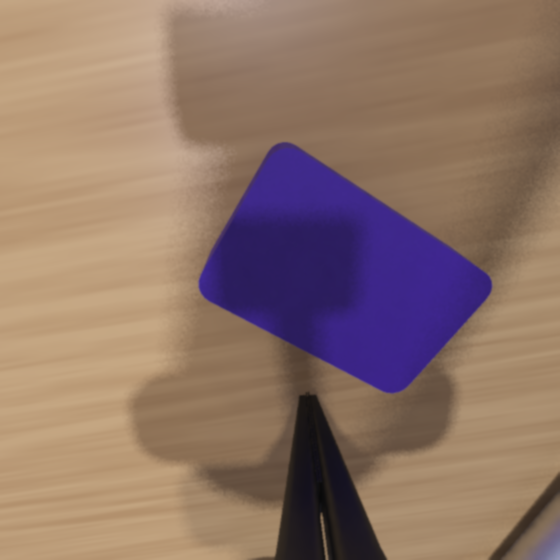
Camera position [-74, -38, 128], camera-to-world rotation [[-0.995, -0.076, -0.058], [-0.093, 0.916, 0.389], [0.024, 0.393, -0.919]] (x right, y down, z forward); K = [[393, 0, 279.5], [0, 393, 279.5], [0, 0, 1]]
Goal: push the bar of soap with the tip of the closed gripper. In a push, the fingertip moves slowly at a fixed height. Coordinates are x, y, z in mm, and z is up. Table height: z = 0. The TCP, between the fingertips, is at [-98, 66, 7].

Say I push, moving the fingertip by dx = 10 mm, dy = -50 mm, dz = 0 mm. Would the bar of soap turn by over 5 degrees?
Yes
